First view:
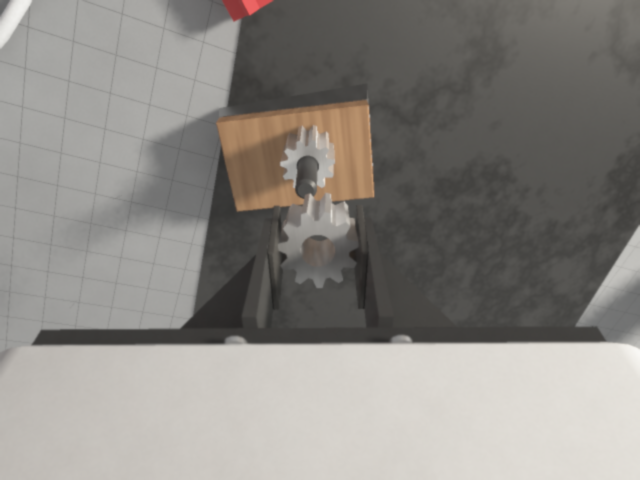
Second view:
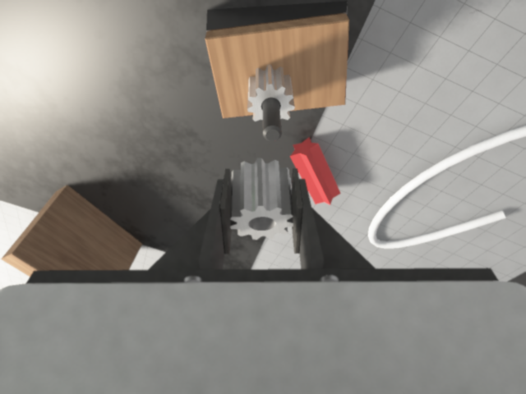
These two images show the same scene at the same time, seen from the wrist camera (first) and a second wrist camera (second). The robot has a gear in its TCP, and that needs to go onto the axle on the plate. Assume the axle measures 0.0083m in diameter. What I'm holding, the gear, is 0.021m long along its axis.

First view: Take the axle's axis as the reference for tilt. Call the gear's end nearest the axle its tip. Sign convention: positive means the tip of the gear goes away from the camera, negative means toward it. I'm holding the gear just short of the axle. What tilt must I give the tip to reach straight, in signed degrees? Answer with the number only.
-10
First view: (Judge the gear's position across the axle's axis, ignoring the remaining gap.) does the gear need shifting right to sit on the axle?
no
